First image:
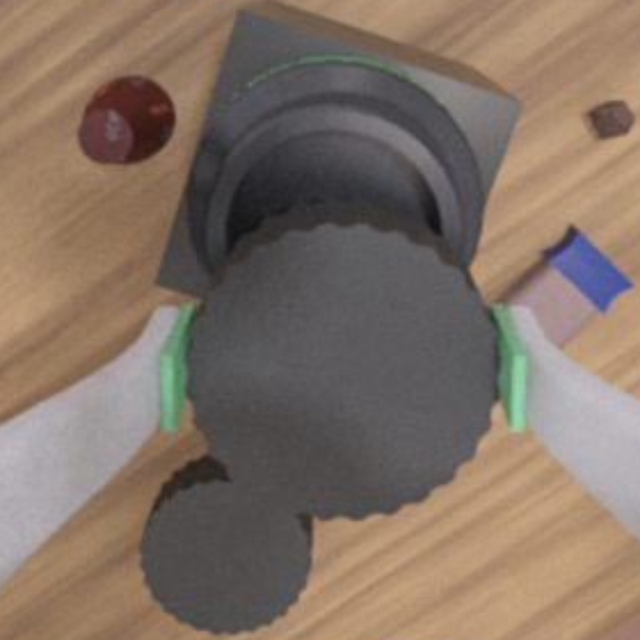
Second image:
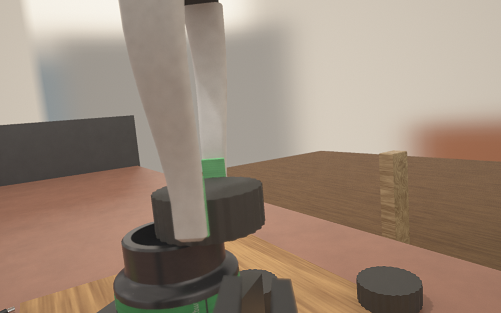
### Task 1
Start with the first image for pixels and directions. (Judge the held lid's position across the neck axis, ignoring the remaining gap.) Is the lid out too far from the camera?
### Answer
Yes
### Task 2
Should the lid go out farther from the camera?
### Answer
No
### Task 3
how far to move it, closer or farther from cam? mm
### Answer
closer, 21.0 mm
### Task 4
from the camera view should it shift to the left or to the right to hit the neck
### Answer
to the left
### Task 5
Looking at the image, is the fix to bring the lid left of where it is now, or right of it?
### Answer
The fix is to bring it left.
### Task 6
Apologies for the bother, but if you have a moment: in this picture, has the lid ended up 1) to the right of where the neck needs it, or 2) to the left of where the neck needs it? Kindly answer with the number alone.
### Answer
1
